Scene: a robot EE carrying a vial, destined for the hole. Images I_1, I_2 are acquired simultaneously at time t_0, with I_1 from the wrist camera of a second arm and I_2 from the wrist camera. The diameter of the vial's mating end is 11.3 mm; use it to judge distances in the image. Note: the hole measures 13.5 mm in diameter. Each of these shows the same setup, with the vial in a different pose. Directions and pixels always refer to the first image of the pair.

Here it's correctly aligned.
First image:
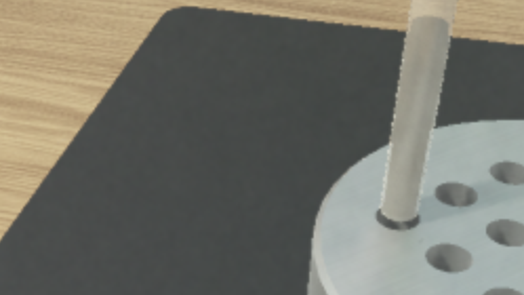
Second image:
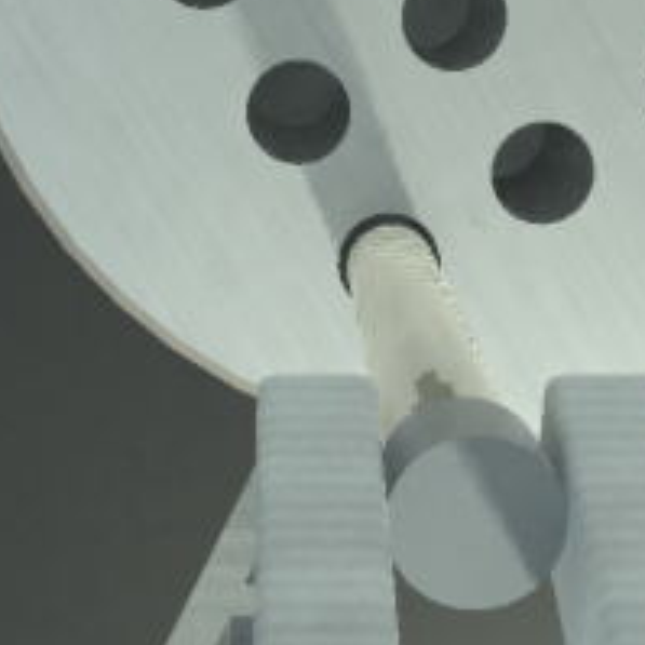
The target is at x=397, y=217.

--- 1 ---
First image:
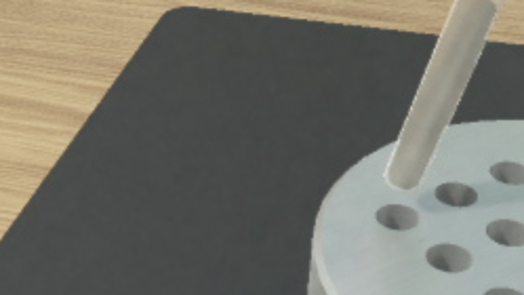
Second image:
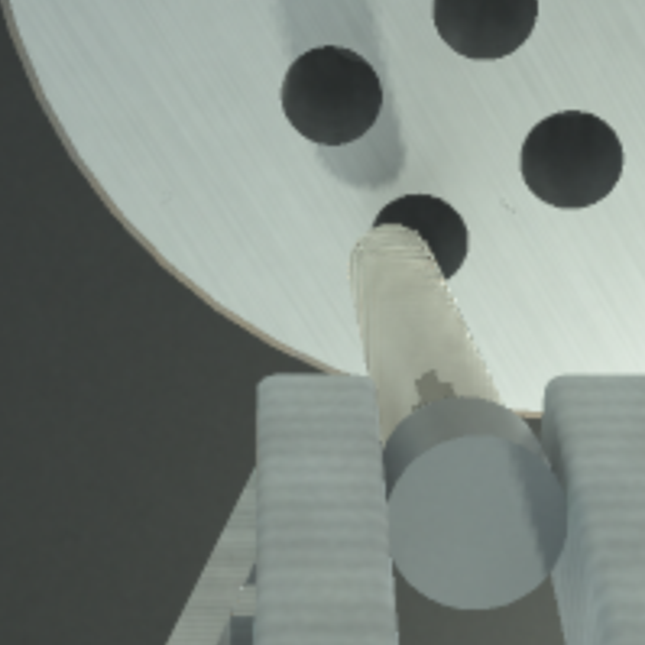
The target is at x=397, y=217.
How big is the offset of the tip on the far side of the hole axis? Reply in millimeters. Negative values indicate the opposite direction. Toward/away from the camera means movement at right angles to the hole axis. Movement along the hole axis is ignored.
3.0
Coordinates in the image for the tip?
x=401, y=181
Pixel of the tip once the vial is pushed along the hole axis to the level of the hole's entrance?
x=396, y=211
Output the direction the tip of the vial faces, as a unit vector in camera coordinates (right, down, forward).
[-0.16, 0.60, 0.78]

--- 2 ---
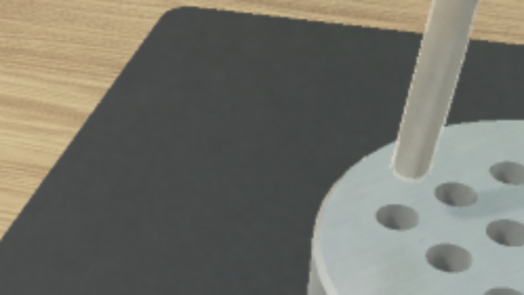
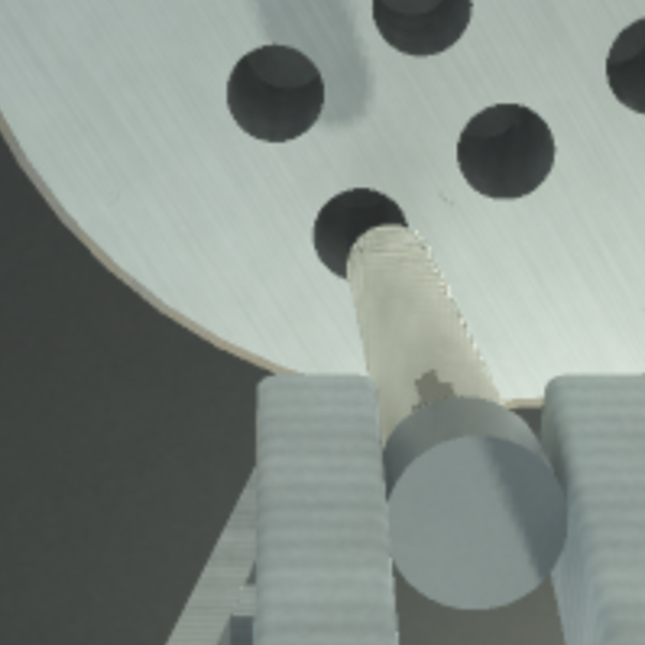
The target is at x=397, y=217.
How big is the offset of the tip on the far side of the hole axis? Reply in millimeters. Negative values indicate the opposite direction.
-3.6
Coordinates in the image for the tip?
x=409, y=171
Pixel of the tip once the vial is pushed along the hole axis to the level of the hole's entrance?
x=400, y=224
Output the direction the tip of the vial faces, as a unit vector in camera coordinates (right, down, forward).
[-0.07, 0.68, 0.73]

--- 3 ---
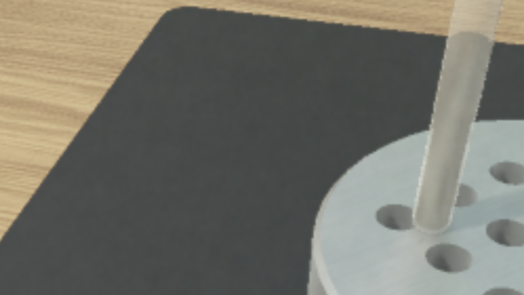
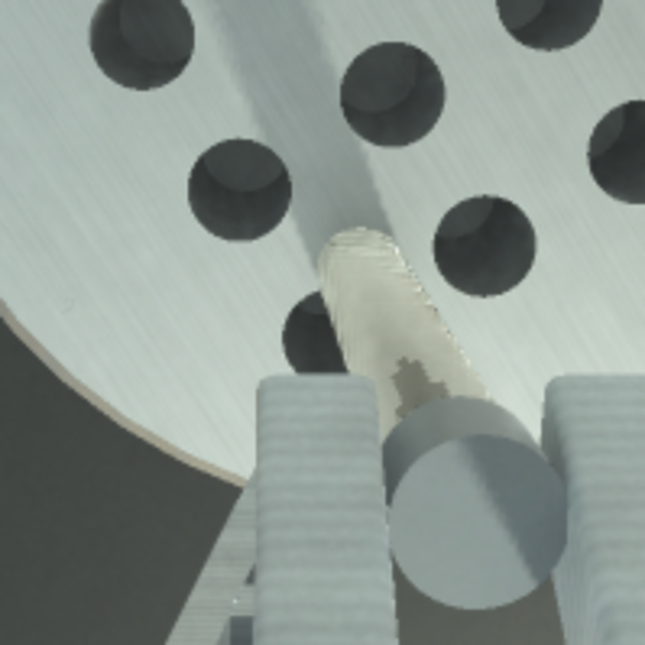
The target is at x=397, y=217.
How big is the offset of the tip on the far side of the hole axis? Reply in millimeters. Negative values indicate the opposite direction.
-1.0
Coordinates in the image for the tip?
x=430, y=223
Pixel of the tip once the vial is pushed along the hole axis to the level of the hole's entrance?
x=430, y=223
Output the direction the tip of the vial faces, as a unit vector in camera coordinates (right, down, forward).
[0.00, 0.69, 0.73]

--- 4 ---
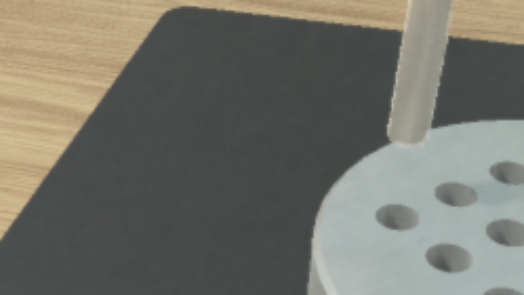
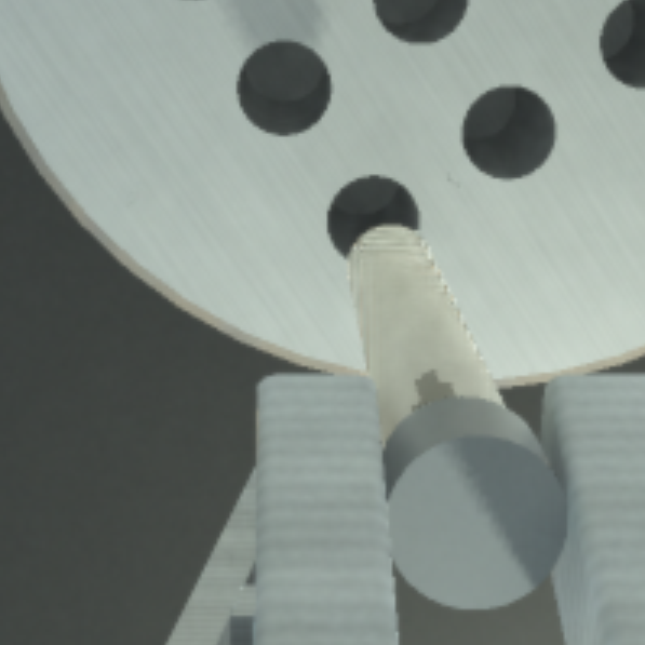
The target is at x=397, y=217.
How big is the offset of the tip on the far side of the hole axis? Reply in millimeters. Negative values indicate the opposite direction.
-1.1
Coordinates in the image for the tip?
x=407, y=138
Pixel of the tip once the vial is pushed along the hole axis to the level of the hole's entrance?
x=393, y=218
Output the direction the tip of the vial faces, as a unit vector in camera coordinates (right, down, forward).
[-0.01, 0.71, 0.70]

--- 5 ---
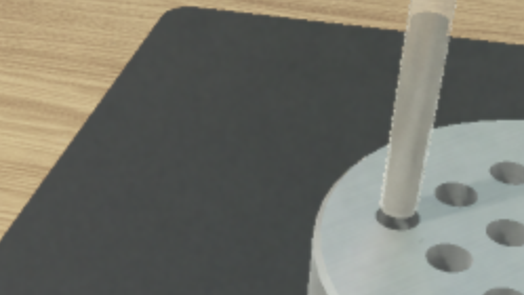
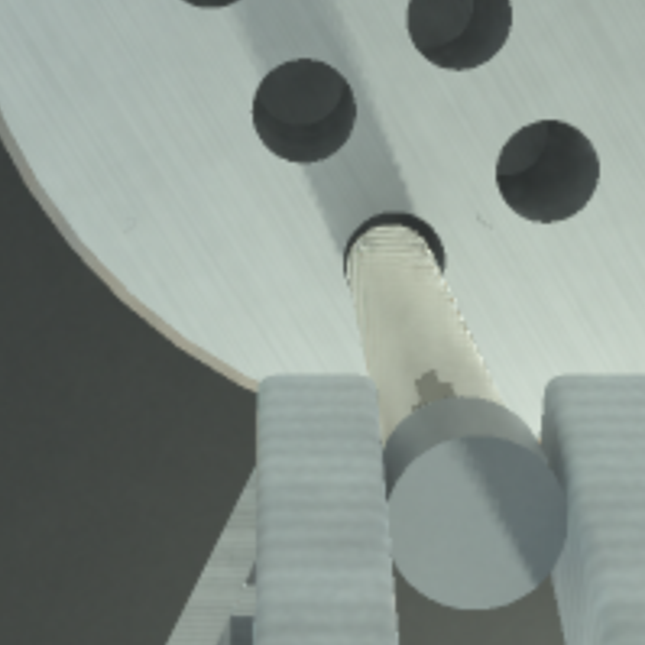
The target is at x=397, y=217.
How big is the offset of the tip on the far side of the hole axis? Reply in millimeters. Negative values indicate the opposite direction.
0.7
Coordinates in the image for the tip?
x=398, y=208
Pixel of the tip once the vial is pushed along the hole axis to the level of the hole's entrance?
x=397, y=215
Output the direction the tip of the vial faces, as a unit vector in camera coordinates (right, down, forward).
[0.00, 0.71, 0.70]
